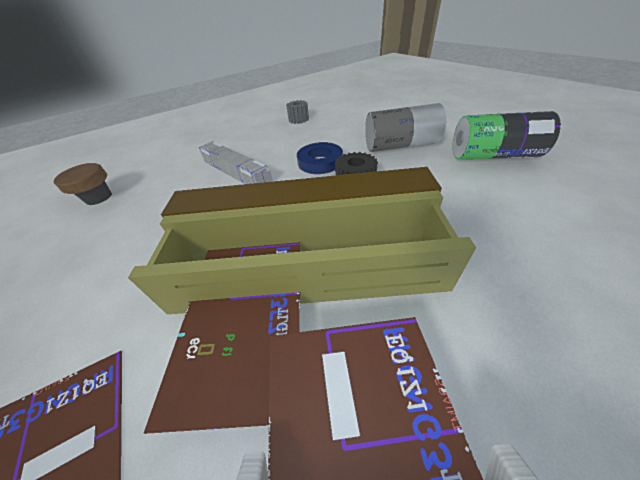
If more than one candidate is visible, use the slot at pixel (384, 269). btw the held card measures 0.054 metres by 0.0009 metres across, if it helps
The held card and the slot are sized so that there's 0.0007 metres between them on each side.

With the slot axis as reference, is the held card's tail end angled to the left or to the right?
Right

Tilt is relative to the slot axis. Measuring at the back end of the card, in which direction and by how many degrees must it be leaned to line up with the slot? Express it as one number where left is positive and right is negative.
+4°

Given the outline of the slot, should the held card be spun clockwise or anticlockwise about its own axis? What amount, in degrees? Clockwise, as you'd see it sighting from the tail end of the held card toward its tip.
Anticlockwise, 2°
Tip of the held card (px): (343, 326)
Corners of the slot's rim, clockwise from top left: (322, 273), (448, 262), (447, 265), (322, 276)
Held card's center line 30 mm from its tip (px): (363, 425)
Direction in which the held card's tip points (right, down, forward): [-0.12, -0.71, 0.69]
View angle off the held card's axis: 65°
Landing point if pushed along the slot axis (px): (337, 271)
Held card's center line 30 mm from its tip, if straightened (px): (355, 425)
